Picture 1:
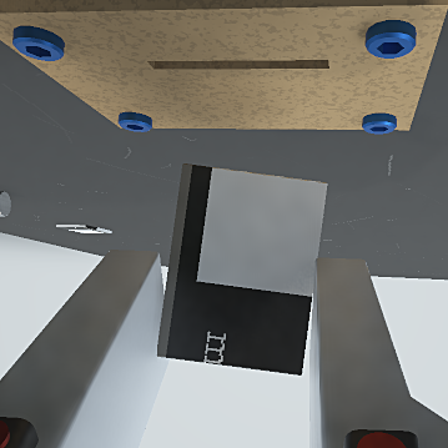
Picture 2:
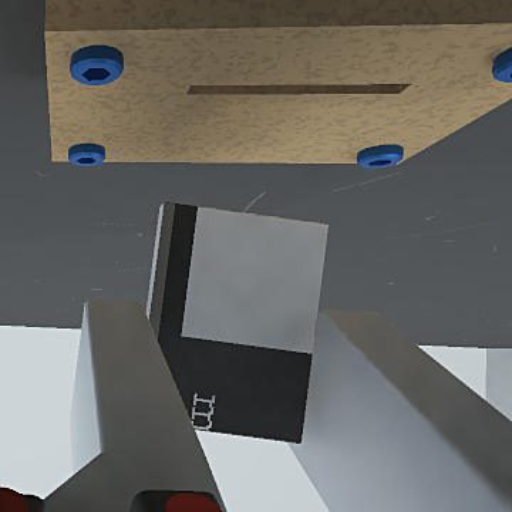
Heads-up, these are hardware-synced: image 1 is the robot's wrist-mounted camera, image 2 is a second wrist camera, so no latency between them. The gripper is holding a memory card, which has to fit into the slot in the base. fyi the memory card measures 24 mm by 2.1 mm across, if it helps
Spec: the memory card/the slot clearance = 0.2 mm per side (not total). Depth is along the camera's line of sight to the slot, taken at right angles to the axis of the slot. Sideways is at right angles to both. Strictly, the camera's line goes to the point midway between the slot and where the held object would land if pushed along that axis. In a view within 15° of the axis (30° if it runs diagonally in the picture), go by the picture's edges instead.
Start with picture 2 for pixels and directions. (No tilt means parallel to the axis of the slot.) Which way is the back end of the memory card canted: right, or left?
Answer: It's canted left.

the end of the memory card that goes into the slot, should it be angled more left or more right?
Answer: left

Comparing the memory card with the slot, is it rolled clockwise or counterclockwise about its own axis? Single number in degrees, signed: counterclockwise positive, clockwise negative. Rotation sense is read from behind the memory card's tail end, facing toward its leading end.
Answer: -7

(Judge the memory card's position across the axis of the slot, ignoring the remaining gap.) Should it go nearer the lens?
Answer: Yes

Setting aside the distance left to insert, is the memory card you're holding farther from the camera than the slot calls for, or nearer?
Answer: Farther

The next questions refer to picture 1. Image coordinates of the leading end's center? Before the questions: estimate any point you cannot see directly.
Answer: (255, 174)

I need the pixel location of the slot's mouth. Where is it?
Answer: (238, 64)

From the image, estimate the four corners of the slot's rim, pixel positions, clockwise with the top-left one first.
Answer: (147, 61), (328, 59), (329, 68), (154, 69)

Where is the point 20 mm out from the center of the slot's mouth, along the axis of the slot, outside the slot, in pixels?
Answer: (230, 213)

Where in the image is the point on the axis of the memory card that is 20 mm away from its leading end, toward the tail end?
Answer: (239, 293)

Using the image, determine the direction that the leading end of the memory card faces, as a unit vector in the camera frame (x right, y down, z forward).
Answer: [0.13, -0.99, 0.02]

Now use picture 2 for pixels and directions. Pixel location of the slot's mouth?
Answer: (294, 89)

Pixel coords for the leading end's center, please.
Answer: (243, 214)

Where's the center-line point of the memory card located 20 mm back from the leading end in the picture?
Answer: (226, 350)

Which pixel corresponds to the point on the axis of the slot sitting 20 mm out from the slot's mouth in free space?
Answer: (289, 259)

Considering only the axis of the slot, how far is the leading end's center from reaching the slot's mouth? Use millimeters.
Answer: 10.5 mm

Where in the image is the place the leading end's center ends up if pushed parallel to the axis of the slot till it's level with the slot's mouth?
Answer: (245, 142)

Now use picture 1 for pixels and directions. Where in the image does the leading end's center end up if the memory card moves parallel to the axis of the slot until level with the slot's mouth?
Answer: (258, 111)

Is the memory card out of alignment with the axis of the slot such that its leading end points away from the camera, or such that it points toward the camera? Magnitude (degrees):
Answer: 1° toward

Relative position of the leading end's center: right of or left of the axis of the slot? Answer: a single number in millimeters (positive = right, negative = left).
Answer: +3.4

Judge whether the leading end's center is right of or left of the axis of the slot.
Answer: right
